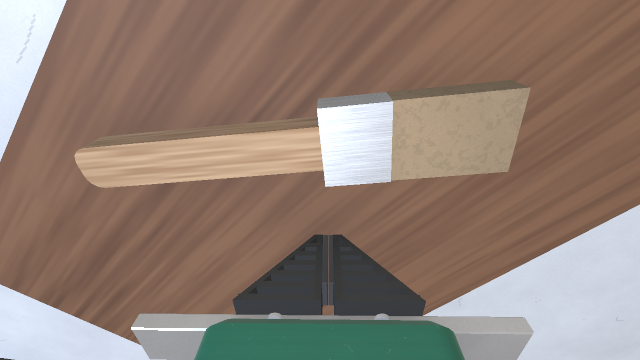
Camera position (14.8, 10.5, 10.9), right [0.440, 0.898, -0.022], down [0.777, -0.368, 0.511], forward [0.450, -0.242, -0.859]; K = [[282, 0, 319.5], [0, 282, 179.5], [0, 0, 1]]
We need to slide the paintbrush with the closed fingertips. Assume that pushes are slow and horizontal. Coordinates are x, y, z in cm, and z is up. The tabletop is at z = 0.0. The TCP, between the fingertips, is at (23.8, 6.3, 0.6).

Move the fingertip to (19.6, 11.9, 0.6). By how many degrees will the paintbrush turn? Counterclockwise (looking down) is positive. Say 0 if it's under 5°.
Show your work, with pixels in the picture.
The push goes from (328, 245) to (416, 125).
In the picture, it goes mostly up.
The center of mass is at (314, 144).
The push's line passes right of the center of mass.
Pushing up, right of the center of mass, turns it counterclockwise.
Answer: 18

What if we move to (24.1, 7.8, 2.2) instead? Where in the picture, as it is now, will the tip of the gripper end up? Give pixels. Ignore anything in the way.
(363, 266)
